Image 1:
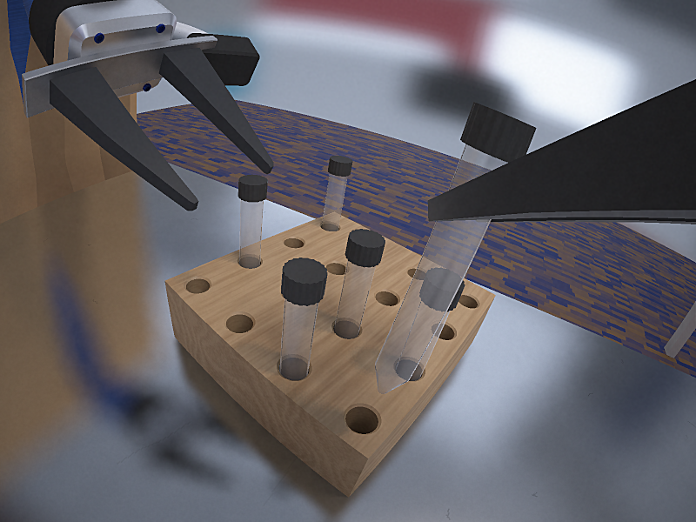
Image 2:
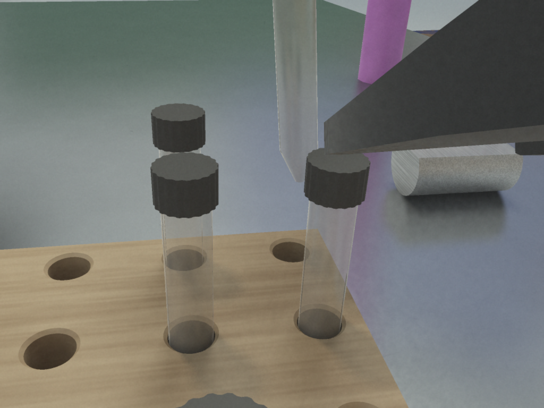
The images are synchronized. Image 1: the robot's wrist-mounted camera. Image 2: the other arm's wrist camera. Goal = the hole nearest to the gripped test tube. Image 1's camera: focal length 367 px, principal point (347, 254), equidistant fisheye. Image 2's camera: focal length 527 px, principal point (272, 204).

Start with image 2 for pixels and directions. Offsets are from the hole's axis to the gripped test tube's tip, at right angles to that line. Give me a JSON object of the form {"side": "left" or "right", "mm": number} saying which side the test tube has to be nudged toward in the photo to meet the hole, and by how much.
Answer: {"side": "left", "mm": 1}
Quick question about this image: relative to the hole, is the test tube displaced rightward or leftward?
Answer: It's displaced rightward.
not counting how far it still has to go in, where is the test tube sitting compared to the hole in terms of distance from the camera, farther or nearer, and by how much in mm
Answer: farther, 5 mm
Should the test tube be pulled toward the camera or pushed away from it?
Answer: pulled
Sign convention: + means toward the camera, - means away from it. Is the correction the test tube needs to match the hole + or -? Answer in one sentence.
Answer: The correction is +.
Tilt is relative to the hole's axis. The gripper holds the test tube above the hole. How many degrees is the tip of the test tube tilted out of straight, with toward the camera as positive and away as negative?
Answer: +2°
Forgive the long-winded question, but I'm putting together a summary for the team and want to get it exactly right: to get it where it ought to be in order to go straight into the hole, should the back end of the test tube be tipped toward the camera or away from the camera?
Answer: Toward
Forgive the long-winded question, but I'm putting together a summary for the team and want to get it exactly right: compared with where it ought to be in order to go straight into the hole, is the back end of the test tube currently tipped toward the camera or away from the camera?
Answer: Away
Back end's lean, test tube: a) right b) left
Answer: b
